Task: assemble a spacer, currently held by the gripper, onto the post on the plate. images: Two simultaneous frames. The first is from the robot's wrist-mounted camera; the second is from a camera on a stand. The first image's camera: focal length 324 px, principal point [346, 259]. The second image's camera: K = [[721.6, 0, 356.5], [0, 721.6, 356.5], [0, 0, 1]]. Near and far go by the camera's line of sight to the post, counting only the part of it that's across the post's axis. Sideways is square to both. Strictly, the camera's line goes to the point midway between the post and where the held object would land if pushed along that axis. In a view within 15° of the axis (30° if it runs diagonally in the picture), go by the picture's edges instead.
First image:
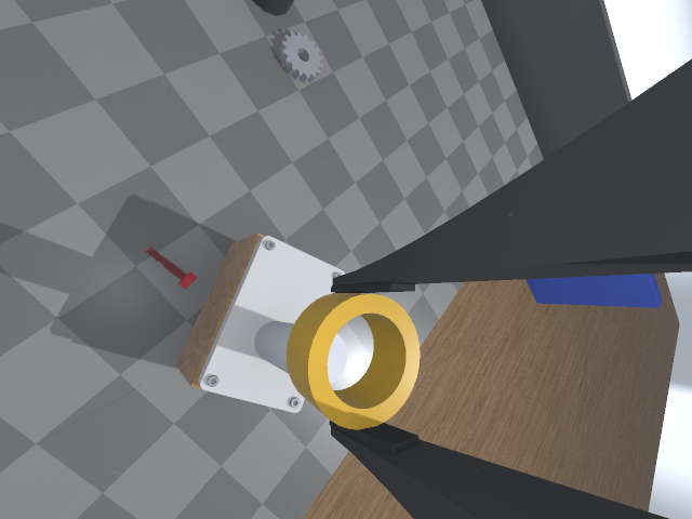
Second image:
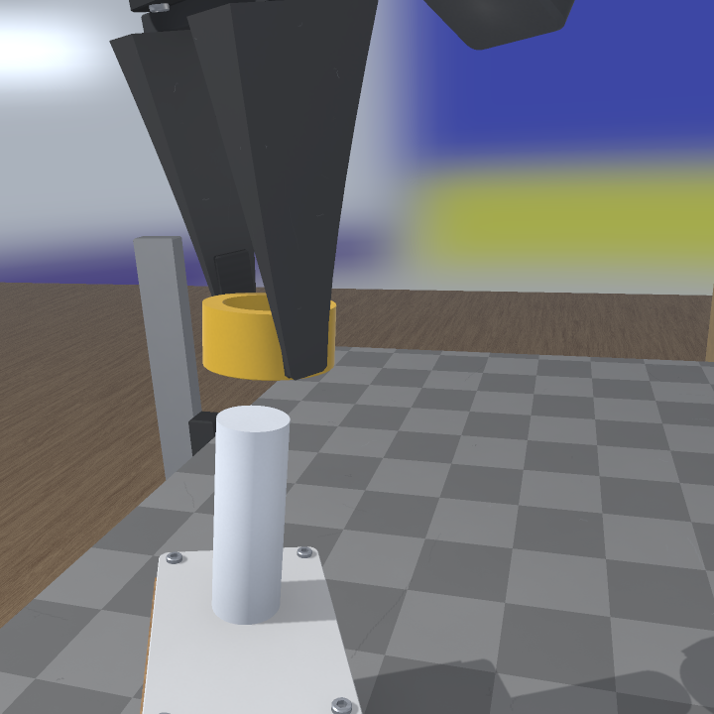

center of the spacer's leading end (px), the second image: [269, 363]
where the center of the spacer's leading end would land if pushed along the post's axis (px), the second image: [266, 423]
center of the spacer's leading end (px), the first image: [340, 349]
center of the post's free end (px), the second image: [253, 418]
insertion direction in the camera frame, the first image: [-0.48, 0.12, 0.87]
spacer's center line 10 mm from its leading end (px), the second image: [269, 329]
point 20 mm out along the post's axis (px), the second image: [255, 355]
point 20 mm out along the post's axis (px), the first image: [346, 366]
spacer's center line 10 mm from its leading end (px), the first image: [355, 354]
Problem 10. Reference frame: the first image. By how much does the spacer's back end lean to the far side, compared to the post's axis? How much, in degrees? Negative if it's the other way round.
+1.5
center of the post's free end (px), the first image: [321, 357]
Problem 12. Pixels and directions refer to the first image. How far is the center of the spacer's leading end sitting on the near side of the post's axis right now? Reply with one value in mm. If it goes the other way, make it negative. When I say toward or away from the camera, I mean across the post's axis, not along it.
+3
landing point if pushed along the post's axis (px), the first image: [317, 343]
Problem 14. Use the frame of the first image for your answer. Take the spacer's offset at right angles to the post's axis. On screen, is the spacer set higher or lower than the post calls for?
higher
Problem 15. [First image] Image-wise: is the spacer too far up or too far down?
Too far up
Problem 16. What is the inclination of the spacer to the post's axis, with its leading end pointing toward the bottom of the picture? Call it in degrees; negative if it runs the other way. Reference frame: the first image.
-3.0
